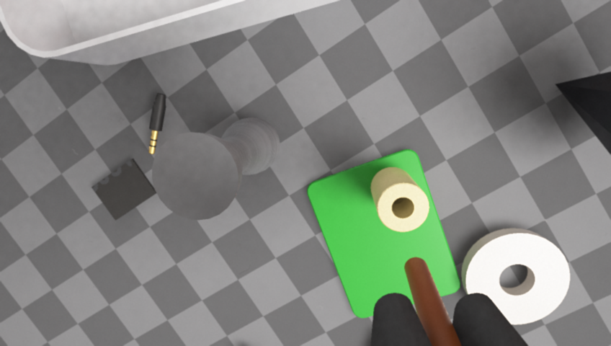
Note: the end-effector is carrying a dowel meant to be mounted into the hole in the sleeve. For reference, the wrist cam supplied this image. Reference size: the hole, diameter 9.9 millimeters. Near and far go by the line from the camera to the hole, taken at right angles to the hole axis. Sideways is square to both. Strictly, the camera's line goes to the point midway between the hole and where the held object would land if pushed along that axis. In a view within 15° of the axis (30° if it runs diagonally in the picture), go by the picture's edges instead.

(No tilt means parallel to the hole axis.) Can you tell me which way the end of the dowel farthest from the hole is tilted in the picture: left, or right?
Left
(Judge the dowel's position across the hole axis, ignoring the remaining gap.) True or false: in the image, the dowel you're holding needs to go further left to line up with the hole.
False
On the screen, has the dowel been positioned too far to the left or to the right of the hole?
It has been positioned too far to the left.
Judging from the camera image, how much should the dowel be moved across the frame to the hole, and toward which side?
5.6 mm toward the right
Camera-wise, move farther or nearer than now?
Nearer
